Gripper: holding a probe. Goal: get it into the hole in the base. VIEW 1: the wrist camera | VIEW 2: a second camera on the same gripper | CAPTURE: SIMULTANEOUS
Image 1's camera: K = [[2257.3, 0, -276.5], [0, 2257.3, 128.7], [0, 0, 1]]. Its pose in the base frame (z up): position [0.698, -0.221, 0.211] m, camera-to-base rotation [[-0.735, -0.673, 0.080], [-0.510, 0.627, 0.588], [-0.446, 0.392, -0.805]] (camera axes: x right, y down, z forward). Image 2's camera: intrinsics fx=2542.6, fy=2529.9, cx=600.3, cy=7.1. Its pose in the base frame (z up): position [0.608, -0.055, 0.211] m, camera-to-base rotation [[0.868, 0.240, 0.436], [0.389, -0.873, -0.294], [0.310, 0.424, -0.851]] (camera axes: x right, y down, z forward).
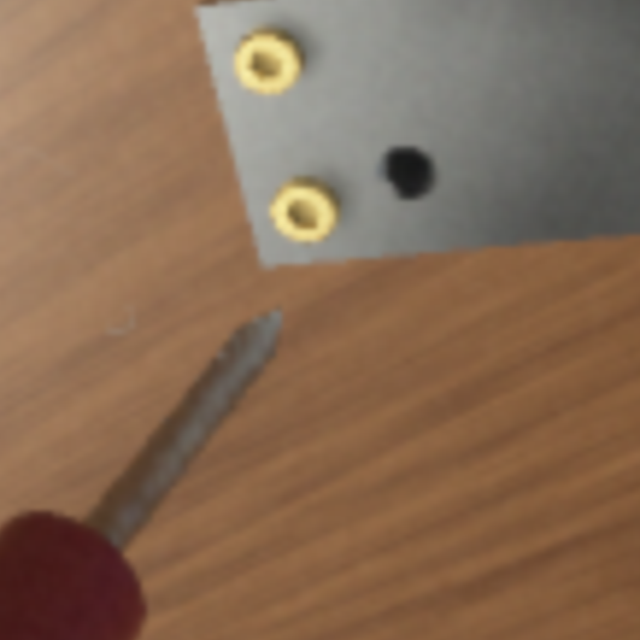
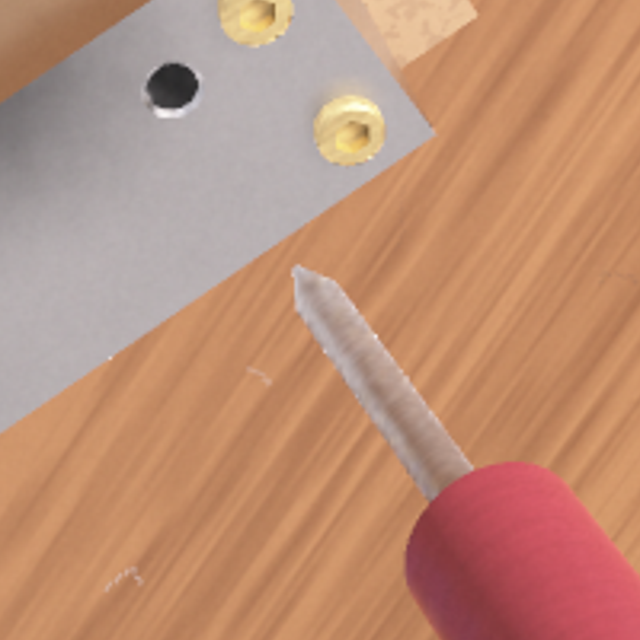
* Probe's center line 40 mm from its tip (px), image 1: (48, 607)
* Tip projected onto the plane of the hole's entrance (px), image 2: (220, 82)
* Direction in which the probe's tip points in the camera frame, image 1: [0.55, -0.41, 0.73]
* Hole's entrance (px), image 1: (406, 173)
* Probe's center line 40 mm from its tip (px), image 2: (509, 567)
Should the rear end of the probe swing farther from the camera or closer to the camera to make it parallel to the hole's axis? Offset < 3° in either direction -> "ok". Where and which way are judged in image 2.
ok
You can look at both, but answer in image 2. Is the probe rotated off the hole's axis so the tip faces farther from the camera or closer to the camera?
Farther
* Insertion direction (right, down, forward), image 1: [0.45, -0.39, 0.80]
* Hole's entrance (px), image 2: (173, 89)
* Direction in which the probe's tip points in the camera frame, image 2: [-0.41, -0.35, 0.85]
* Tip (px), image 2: (296, 268)
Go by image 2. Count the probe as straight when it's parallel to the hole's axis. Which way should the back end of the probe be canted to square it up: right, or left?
It should be canted left.
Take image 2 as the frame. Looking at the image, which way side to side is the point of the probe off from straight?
Left
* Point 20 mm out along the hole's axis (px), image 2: (218, 212)
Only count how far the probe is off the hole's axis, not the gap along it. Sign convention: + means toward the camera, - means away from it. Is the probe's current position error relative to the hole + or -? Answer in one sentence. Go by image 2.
The error is -.
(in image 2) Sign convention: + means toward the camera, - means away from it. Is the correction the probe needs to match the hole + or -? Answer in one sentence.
The correction is +.
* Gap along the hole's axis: 0.029 m
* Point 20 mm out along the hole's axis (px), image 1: (355, 276)
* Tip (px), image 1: (279, 311)
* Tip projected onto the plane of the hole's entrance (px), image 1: (363, 156)
